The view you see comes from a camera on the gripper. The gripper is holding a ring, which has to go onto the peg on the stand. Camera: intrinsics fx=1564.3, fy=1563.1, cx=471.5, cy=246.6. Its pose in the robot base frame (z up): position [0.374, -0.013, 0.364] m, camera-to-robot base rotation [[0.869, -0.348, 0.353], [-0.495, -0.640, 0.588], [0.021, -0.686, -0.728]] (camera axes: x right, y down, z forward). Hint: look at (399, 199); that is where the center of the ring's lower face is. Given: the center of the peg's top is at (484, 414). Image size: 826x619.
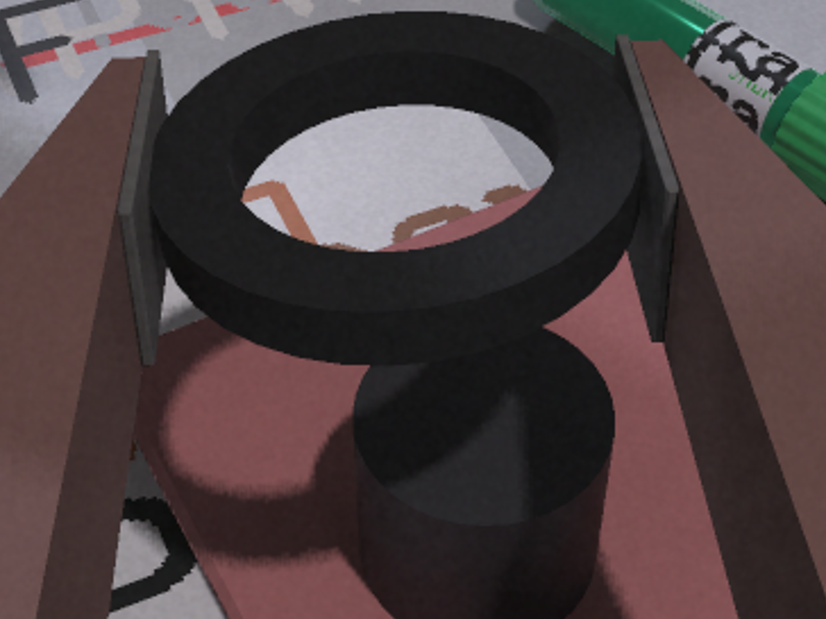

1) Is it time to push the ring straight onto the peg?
No. Tilt the ring's tail end 4.1° to the right and 6.0° toward the viewer, pivoting on its leading end. Move the ring 7.0 mm to the right and 2.1 mm away from the viewer. Then slide it straight on.
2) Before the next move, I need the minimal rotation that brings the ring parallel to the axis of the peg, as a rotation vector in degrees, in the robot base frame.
[7, 1, 0]
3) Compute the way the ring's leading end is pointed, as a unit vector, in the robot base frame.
[0.01, -0.13, -0.99]
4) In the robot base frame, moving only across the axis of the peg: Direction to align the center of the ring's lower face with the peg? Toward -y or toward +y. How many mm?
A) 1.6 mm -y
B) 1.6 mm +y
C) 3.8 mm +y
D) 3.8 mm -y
A
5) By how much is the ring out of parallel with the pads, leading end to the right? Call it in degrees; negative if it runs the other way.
3.6
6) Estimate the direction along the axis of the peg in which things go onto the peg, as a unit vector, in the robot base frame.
[0.00, 0.00, -1.00]
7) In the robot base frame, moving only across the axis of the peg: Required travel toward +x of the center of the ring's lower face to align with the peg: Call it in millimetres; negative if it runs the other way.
7.1
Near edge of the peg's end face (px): (484, 525)
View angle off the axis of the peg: 37.2°
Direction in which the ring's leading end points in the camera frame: [0.05, 0.76, 0.65]
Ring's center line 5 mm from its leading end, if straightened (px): (398, 149)
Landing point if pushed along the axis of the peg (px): (403, 432)
